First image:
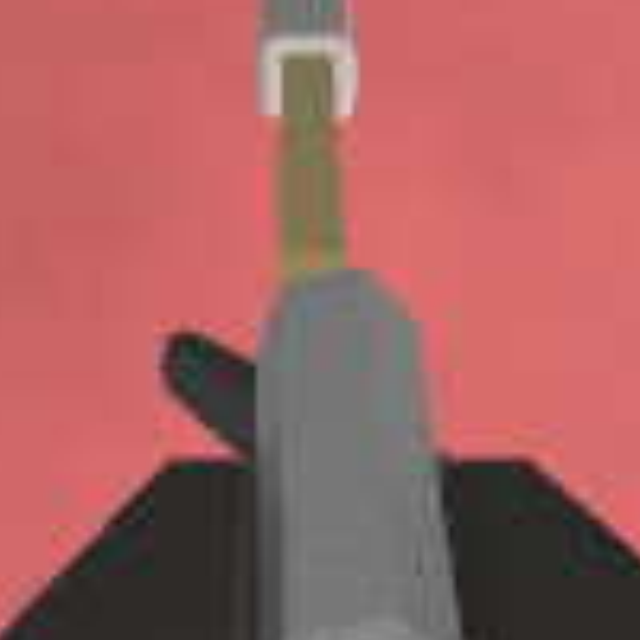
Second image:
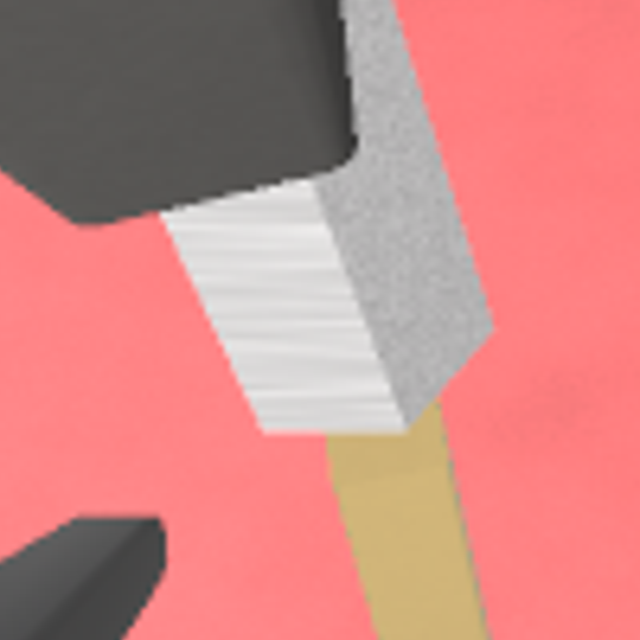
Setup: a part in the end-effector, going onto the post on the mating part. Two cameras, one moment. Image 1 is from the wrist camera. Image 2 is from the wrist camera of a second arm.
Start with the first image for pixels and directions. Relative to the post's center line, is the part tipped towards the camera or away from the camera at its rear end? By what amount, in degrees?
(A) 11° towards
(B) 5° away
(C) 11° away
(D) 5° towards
B
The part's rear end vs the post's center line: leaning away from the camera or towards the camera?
Away
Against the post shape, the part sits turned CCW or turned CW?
CW
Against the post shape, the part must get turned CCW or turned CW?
CCW
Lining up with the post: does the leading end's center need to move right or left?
Left
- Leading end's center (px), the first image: (336, 334)
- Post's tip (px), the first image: (312, 283)
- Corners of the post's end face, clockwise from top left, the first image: (278, 251), (347, 251), (346, 316), (277, 316)
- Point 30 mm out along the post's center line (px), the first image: (317, 456)
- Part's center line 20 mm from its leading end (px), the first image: (346, 475)
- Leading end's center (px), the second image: (356, 336)
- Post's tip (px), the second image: (384, 431)
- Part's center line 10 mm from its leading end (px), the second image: (303, 200)
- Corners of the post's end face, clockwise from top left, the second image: (319, 398), (434, 377), (449, 465), (331, 487)
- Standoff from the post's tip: 10.0 mm
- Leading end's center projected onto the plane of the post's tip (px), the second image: (388, 458)
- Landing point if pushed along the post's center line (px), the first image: (333, 284)
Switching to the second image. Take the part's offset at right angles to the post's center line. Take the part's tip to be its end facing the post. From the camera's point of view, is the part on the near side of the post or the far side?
The near side.
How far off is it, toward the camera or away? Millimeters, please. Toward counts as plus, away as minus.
+1.9 mm
